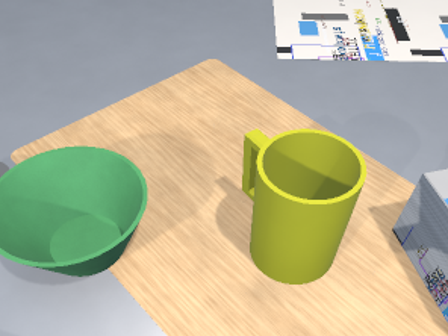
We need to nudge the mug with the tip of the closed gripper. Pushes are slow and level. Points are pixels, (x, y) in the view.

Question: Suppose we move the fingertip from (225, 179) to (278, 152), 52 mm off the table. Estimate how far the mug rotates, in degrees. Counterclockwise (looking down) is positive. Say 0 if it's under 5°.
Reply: -20
